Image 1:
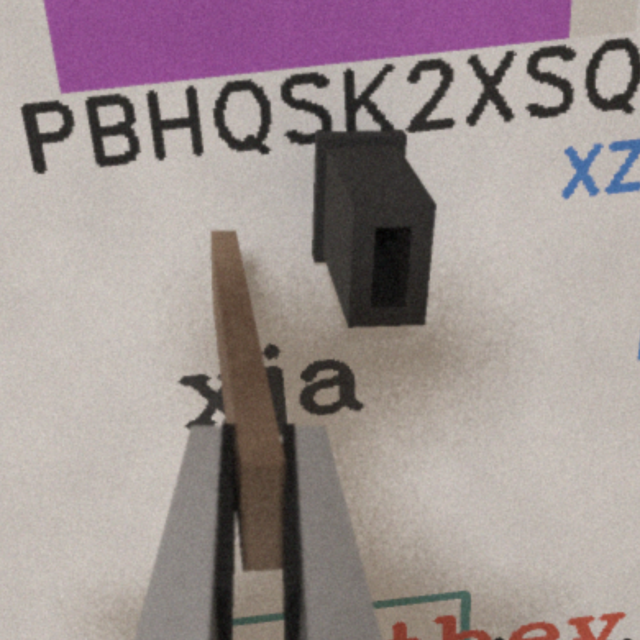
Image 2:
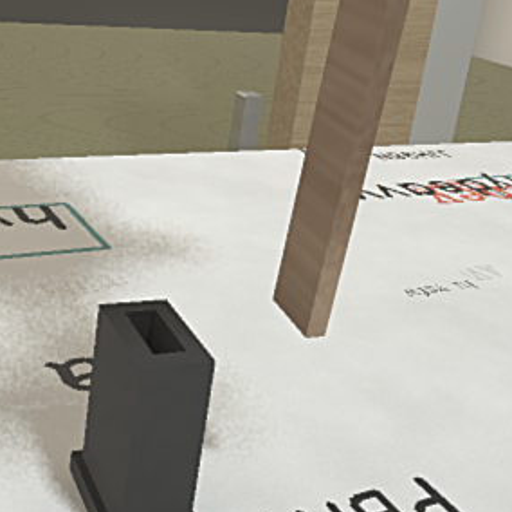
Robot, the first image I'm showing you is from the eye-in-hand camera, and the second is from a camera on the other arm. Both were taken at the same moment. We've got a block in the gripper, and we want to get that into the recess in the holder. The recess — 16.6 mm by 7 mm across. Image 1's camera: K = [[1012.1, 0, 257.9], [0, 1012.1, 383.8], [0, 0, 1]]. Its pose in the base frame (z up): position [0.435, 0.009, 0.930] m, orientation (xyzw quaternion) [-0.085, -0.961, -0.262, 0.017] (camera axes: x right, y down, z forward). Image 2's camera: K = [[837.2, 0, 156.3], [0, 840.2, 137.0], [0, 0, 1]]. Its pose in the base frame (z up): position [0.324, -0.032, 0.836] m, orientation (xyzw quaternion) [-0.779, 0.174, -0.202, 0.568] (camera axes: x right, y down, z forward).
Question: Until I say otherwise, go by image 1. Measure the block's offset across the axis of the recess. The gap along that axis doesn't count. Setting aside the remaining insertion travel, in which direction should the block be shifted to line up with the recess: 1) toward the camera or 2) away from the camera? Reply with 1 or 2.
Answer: 2
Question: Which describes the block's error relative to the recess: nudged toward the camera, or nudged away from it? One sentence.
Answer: It's nudged toward the camera.
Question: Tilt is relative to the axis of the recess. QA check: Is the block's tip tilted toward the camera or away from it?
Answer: The tip is tilted 5° away from the camera.
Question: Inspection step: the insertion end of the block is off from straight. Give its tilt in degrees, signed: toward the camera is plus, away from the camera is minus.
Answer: -5°
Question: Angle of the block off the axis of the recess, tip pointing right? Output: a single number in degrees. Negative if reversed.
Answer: -2
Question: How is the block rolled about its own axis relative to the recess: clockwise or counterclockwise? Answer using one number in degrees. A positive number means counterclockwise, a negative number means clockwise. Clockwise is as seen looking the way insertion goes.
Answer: 0
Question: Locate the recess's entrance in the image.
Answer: (391, 268)
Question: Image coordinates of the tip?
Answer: (223, 266)
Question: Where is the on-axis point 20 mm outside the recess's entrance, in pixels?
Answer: (412, 314)
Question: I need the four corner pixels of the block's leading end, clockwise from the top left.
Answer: (213, 232), (233, 232), (234, 299), (215, 300)
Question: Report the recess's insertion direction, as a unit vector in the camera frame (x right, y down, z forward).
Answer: [-0.08, -0.50, 0.86]
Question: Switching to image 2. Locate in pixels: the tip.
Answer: (297, 319)
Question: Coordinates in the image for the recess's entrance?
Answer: (154, 331)
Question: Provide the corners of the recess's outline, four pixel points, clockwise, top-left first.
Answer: (124, 312), (155, 309), (186, 351), (153, 354)
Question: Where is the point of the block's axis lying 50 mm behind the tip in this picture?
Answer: (350, 95)
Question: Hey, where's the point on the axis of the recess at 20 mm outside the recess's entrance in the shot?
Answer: (166, 238)
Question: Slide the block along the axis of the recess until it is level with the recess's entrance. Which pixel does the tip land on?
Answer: (296, 322)
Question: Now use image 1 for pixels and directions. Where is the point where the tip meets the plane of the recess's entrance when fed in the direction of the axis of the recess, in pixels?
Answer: (223, 265)
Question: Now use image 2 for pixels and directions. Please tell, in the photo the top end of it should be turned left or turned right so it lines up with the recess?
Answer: left
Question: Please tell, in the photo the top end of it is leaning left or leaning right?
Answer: right
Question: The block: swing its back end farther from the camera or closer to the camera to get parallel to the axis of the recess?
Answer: farther
